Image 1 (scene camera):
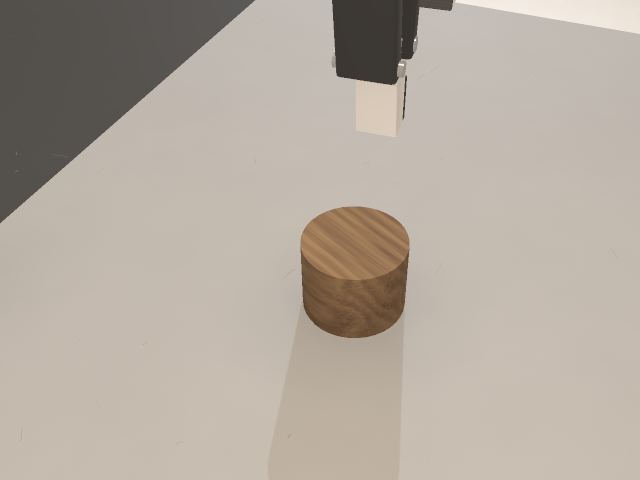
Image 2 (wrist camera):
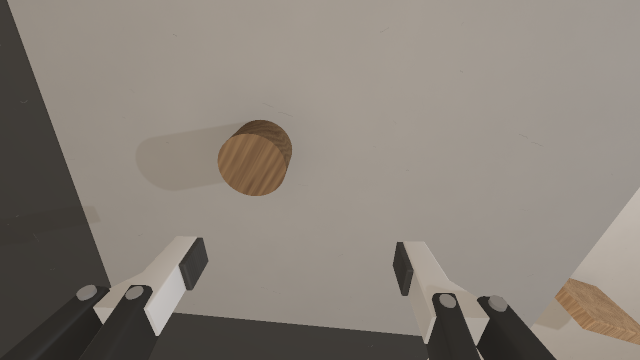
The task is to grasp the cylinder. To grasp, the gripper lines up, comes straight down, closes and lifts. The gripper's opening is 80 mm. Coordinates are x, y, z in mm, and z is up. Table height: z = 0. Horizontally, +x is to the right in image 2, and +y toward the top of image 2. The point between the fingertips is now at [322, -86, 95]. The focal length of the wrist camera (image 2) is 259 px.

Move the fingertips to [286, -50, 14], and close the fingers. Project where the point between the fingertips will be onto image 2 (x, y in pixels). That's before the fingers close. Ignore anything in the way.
[255, 118]

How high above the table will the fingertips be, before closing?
14 mm

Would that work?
No
